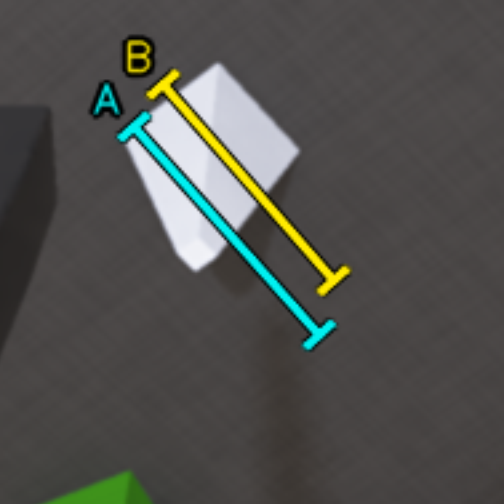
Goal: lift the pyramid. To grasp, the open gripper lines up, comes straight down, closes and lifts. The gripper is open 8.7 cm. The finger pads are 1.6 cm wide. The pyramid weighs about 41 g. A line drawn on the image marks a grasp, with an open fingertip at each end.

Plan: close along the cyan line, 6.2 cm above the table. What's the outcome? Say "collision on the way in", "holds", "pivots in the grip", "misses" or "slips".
misses
